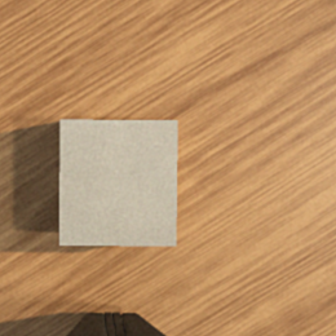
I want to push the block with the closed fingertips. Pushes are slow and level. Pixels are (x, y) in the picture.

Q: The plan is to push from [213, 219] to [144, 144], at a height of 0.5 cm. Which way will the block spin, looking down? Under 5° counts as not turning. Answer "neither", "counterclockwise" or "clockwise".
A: counterclockwise
